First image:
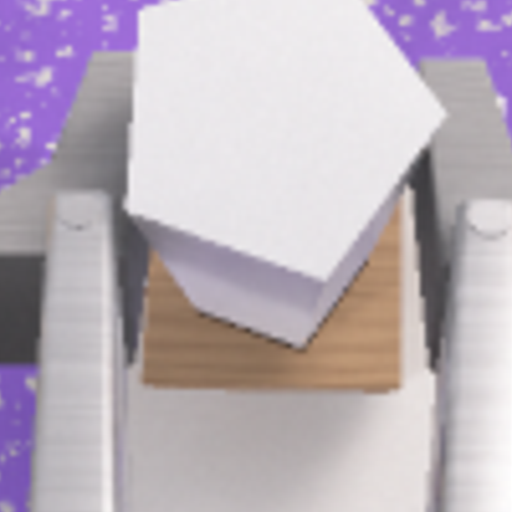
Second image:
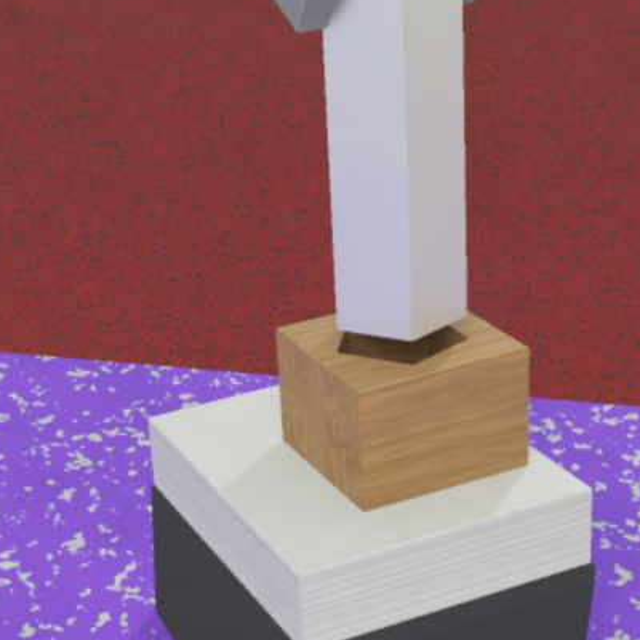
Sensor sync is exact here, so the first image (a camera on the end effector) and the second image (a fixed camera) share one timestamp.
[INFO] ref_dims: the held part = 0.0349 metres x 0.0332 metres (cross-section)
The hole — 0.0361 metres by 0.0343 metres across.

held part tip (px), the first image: (275, 253)
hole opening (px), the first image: (275, 257)
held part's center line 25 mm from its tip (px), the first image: (275, 235)
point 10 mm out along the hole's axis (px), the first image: (275, 251)
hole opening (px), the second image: (398, 337)
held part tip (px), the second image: (398, 314)
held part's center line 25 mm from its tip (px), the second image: (395, 227)
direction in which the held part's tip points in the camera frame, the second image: [0.08, 0.91, 0.40]
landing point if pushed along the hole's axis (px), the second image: (398, 337)
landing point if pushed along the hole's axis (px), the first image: (275, 257)

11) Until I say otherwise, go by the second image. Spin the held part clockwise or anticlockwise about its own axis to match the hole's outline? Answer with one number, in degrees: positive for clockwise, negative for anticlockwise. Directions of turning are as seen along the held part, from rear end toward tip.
0
